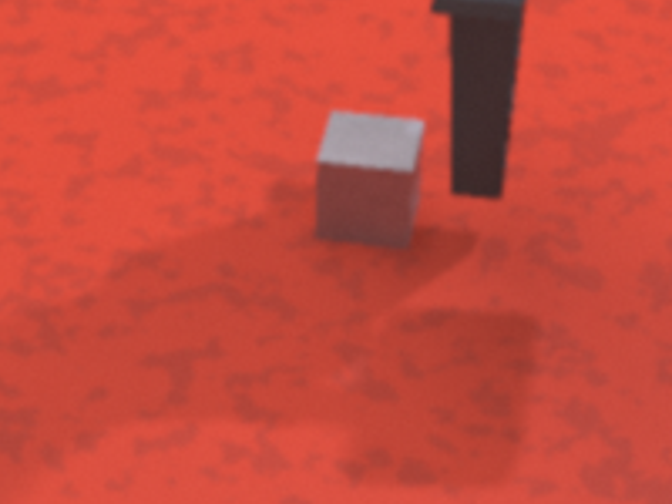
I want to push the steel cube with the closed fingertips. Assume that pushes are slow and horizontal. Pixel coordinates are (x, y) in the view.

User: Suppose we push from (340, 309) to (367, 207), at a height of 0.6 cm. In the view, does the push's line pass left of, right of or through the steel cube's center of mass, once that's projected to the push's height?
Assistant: Through it

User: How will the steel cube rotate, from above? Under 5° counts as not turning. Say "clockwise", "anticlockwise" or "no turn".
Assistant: no turn
